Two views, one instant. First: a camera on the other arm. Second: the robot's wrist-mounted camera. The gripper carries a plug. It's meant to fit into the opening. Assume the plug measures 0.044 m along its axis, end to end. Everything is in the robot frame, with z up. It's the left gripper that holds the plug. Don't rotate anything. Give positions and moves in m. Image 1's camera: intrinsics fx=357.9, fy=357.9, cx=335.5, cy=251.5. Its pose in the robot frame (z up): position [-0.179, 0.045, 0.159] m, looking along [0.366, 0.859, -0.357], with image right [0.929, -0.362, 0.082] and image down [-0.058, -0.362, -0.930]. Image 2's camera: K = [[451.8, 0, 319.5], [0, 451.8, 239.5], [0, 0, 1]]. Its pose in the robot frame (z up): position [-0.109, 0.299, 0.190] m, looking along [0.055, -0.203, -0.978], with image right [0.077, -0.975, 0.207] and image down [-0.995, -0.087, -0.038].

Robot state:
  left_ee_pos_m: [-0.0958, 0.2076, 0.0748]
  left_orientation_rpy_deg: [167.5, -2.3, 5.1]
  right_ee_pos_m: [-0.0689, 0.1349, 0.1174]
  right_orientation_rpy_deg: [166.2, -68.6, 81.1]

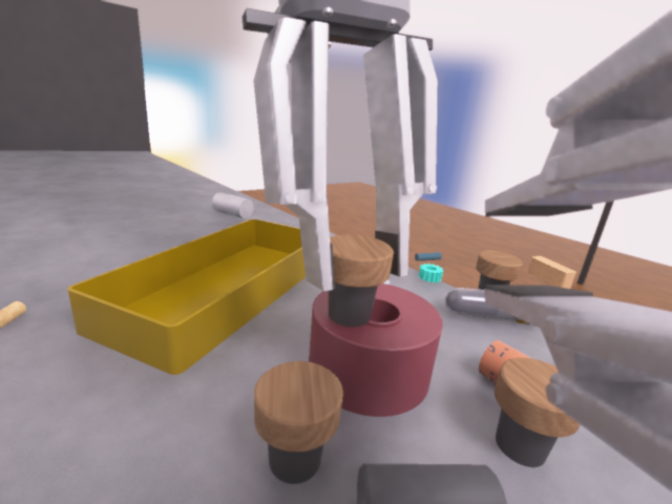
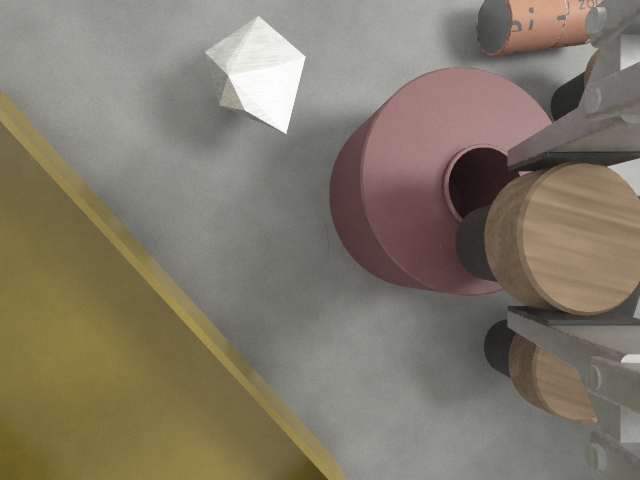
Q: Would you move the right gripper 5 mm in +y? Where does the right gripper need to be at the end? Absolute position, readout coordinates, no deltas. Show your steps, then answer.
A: Now at [-0.0689, 0.1349, 0.1174]
Move by [0.0000, 0.0050, 0.0000]
x: -0.0689 + 0.0000 = -0.0689
y: 0.1349 + 0.0050 = 0.1399
z: 0.1174 + 0.0000 = 0.1174
Final answer: [-0.0689, 0.1399, 0.1174]

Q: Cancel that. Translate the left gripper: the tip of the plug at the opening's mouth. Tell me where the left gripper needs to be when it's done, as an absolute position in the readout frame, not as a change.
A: [-0.0764, 0.2096, 0.0746]

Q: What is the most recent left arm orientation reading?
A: [167.5, -2.3, 5.1]
